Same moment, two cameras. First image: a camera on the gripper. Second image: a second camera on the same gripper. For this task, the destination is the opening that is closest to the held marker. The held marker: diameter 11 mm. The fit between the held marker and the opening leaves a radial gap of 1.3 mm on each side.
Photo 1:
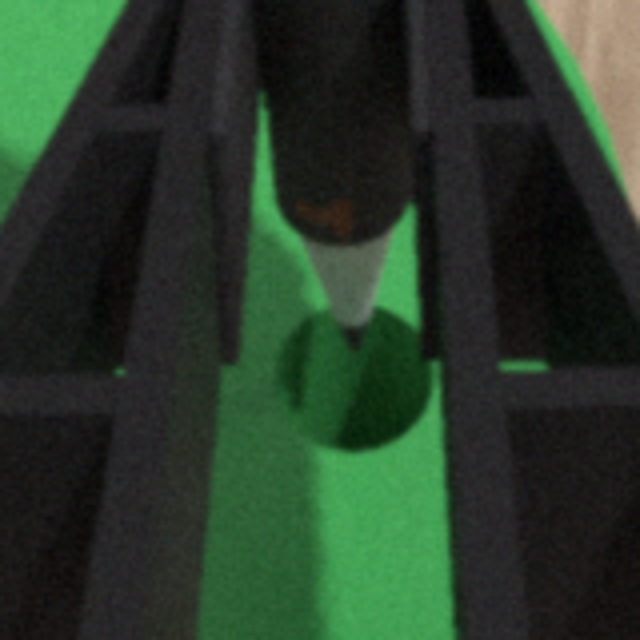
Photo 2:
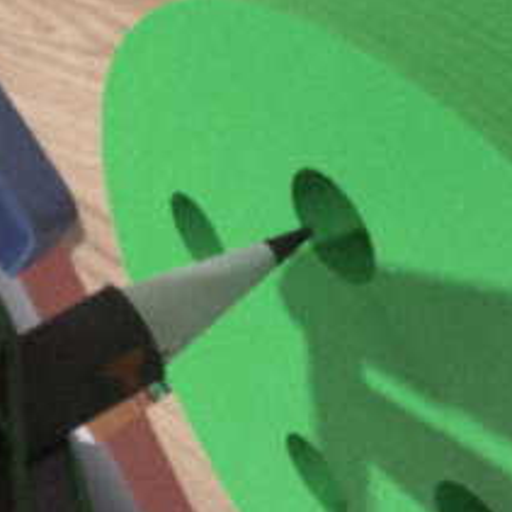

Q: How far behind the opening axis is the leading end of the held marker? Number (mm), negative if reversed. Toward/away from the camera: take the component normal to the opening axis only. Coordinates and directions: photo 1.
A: 1.7

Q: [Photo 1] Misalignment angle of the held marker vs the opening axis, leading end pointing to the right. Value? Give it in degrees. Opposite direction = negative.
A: 1

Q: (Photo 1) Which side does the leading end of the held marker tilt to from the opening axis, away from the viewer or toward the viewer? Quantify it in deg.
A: Toward, 1°

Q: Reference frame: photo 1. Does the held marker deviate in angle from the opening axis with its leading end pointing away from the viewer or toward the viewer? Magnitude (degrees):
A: Toward, 1°
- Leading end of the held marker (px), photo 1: (355, 346)
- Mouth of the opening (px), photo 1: (354, 375)
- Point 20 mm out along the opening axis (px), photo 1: (346, 231)
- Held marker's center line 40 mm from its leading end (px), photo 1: (331, 27)
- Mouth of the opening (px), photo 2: (331, 227)
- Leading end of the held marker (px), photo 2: (310, 230)
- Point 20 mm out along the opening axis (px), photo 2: (167, 320)
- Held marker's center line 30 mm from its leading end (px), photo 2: (63, 373)
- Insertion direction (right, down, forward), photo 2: [0.86, -0.48, 0.16]
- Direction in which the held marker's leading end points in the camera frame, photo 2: [0.86, -0.49, 0.14]
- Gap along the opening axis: 1.5 mm
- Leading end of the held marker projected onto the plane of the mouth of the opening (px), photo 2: (322, 223)
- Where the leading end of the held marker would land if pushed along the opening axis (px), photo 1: (355, 355)

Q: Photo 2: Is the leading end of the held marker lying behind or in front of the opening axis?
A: Behind

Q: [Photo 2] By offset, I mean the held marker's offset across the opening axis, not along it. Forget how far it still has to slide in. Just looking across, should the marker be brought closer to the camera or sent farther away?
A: closer
